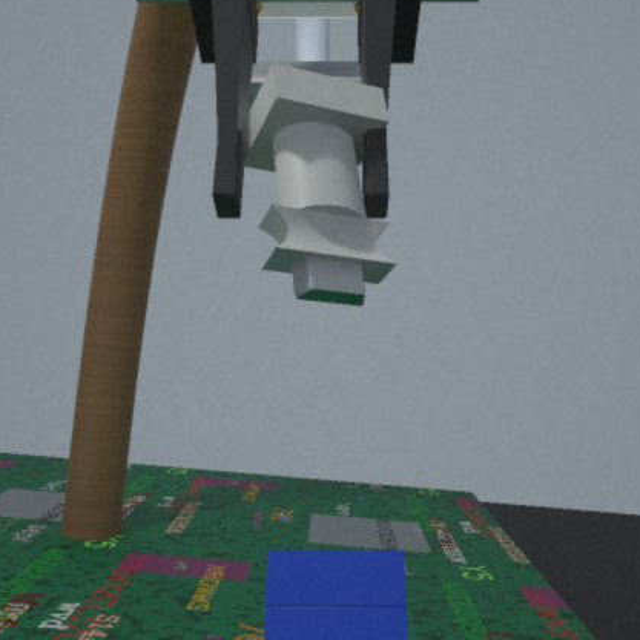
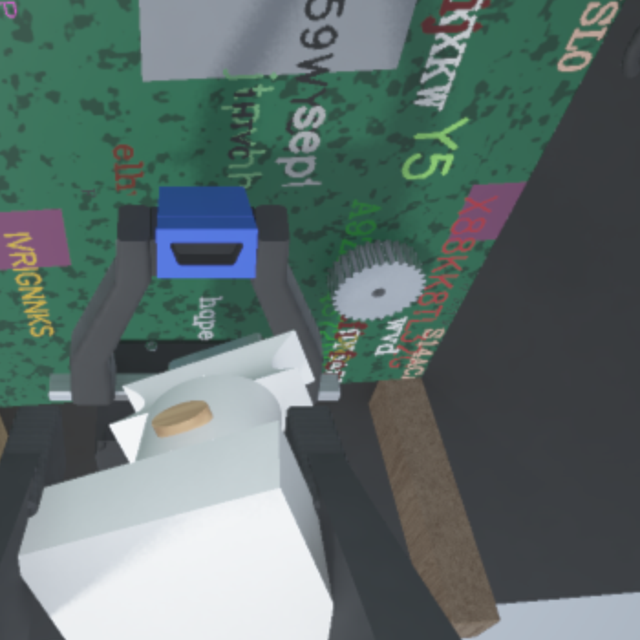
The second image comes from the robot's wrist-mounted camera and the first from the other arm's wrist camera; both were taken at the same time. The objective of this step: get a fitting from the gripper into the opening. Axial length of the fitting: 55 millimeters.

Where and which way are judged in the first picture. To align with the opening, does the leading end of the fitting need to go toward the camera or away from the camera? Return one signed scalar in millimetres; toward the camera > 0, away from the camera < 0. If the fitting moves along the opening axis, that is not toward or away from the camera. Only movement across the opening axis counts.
2.0
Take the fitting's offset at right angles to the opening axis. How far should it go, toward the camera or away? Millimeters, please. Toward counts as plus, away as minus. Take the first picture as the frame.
+2.0 mm
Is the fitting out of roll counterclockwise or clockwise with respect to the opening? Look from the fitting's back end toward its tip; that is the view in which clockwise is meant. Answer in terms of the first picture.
Counterclockwise
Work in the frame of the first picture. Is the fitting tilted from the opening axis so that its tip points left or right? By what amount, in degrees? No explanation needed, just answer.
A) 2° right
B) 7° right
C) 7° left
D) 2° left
B
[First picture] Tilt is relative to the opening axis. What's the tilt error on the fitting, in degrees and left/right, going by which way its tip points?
7° right
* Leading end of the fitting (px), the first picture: (334, 297)
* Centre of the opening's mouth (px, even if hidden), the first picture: (335, 557)
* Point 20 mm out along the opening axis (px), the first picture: (335, 450)
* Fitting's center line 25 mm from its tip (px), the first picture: (322, 206)
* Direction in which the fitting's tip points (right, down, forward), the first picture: [0.11, 0.85, -0.51]
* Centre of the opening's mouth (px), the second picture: (206, 254)
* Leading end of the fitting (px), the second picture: (219, 359)
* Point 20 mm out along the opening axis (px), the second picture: (210, 287)
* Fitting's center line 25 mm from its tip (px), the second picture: (209, 444)
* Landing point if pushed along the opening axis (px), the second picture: (206, 246)
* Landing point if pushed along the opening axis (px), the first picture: (335, 559)
